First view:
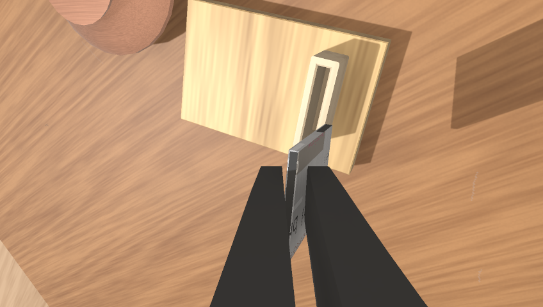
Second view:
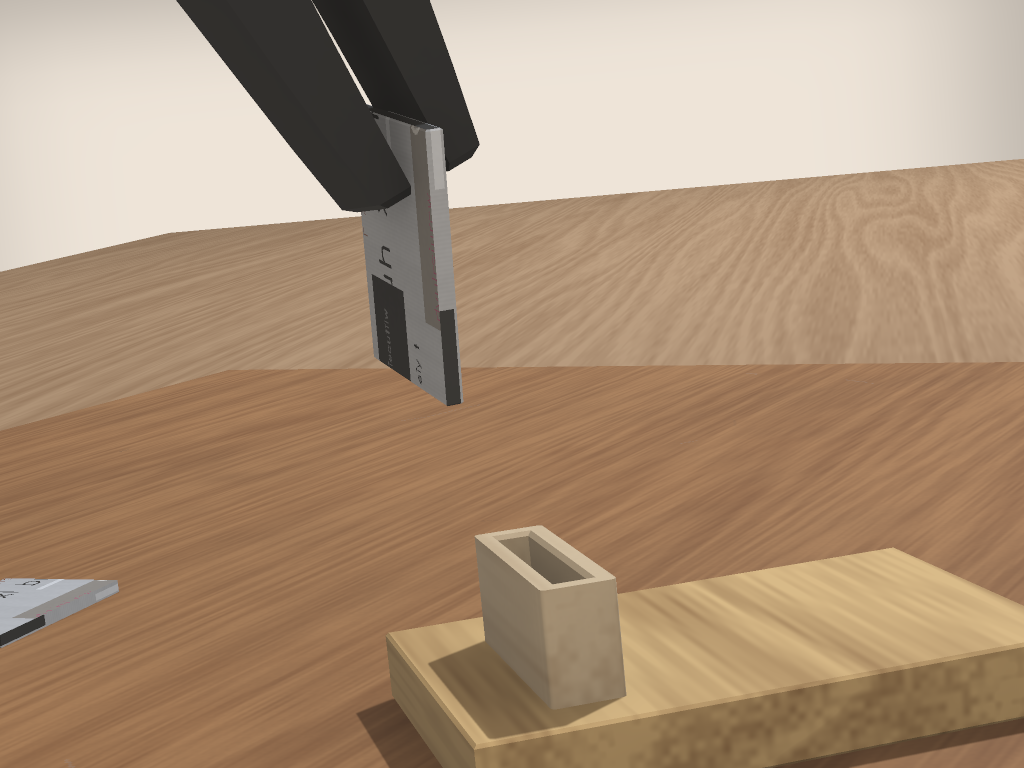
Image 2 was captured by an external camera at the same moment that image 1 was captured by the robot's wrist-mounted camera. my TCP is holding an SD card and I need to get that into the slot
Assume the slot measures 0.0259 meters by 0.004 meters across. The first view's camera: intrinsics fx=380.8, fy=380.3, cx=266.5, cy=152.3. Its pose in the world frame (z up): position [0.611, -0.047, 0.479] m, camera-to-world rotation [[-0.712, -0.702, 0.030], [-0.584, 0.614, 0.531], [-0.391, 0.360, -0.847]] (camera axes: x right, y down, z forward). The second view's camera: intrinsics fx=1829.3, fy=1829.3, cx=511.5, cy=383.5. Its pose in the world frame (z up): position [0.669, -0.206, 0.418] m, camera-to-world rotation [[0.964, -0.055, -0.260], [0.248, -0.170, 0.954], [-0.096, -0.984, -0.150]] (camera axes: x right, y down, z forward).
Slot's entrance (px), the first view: (314, 106)
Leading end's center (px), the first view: (323, 167)
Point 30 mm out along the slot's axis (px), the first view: (280, 137)
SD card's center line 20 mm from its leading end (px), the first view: (304, 190)
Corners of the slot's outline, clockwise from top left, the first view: (317, 65), (329, 68), (312, 144), (300, 141)
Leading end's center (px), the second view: (416, 379)
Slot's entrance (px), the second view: (540, 555)
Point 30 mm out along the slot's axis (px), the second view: (516, 307)
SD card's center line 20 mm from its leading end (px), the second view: (403, 217)
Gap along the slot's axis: 21.8 mm
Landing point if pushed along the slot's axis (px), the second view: (435, 555)
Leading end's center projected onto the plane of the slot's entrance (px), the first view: (341, 140)
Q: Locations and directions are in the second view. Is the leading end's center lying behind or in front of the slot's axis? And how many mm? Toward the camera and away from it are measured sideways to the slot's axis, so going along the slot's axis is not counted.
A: Behind, 5.7 mm
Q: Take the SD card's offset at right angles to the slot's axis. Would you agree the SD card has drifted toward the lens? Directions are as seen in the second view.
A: No
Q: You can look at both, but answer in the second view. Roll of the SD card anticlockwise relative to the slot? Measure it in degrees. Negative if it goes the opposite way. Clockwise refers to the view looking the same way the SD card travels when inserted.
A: 9
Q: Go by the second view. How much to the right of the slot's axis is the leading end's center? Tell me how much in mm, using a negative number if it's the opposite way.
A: -12.7
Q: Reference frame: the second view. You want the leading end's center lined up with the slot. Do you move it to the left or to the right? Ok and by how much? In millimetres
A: Right, 12.7 mm
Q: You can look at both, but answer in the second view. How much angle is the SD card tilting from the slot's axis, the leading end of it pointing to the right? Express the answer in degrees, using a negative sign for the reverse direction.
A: -1
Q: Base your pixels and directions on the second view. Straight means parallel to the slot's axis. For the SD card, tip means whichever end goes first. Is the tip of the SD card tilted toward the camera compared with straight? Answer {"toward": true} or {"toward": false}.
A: {"toward": false}
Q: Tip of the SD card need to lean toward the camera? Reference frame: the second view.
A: Yes
